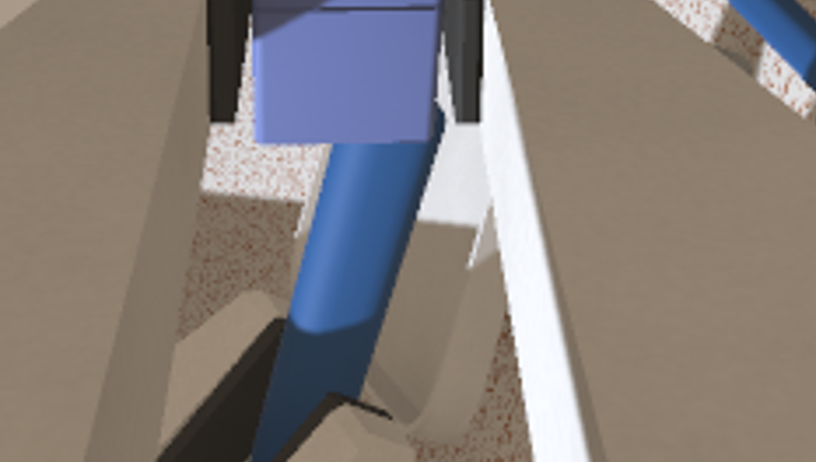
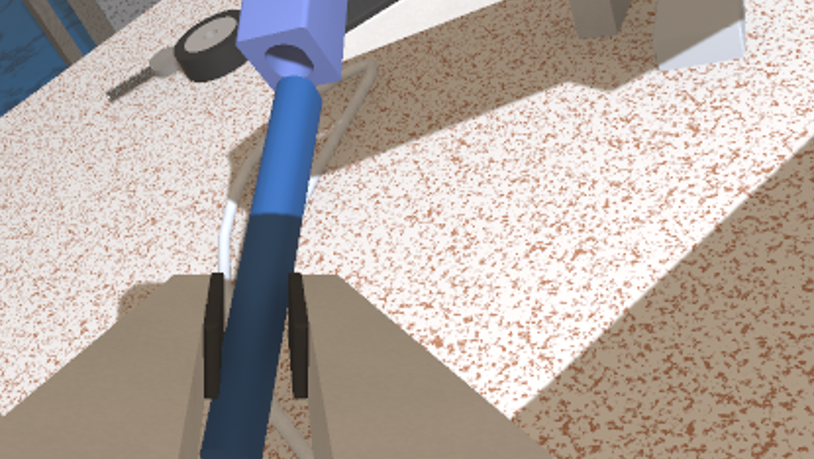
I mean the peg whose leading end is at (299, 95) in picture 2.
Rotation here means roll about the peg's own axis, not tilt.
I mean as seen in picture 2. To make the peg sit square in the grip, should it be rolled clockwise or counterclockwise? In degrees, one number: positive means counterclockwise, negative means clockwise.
-26
